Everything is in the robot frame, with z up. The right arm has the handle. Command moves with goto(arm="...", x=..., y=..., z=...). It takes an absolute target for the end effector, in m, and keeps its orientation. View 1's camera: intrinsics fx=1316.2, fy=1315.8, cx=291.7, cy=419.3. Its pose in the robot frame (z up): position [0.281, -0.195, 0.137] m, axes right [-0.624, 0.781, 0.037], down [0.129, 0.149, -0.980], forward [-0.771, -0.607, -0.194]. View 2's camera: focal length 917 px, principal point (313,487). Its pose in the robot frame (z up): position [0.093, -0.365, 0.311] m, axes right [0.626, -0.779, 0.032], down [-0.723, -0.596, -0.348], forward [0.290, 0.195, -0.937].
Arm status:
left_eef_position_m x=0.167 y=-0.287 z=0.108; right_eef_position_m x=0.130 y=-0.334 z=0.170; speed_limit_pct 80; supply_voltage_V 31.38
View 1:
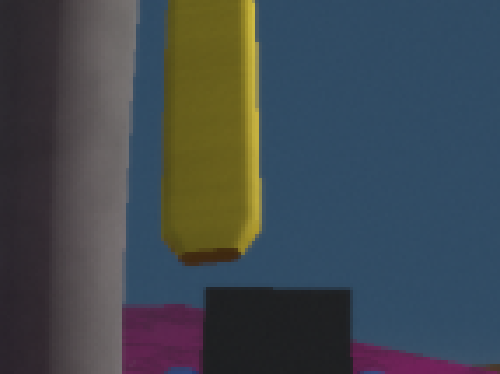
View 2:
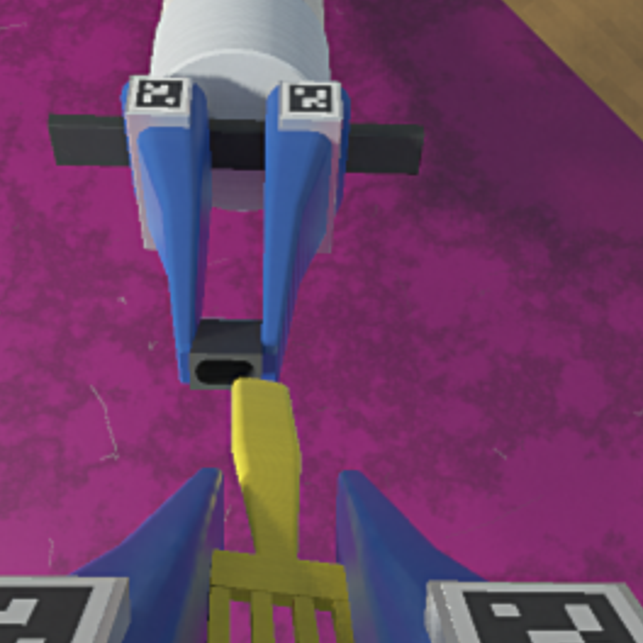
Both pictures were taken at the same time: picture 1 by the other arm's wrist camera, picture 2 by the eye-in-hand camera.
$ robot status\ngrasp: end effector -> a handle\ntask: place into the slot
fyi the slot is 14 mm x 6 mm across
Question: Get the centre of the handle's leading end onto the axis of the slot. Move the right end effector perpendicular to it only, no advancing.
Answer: goto(arm="right", x=0.125, y=-0.327, z=0.171)

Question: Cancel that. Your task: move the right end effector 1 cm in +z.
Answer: goto(arm="right", x=0.130, y=-0.334, z=0.180)
